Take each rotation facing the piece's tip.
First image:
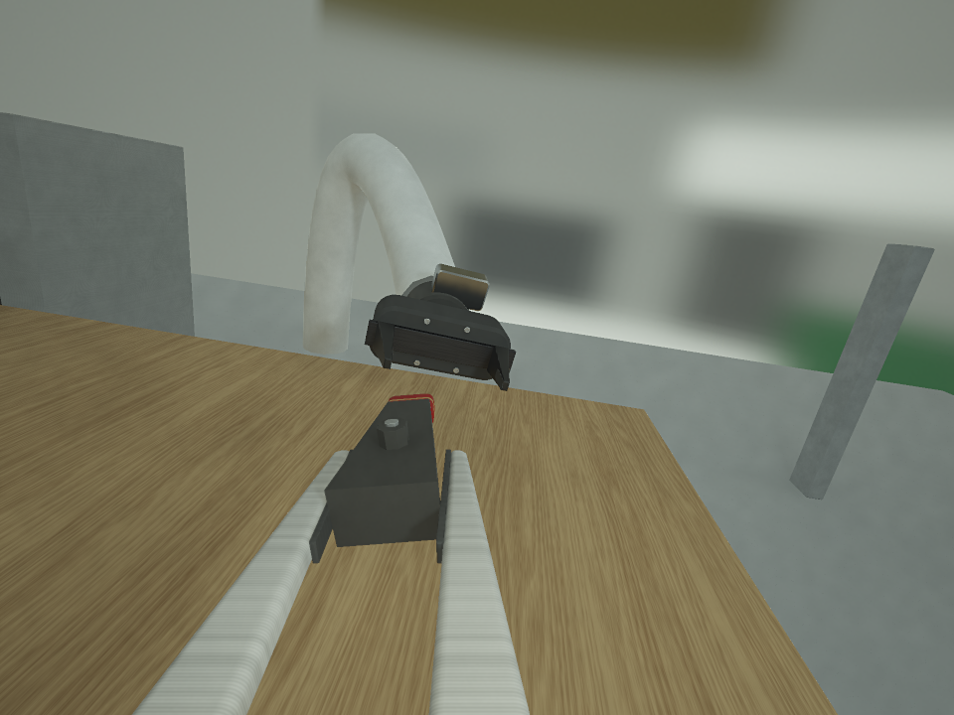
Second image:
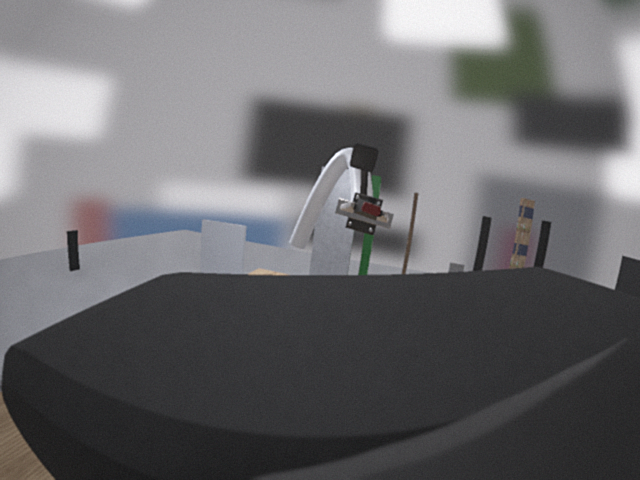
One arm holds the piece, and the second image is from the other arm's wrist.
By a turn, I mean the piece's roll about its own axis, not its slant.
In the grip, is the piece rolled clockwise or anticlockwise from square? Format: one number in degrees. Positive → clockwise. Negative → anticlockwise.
4

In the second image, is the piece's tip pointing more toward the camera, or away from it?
Toward

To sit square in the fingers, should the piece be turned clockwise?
No
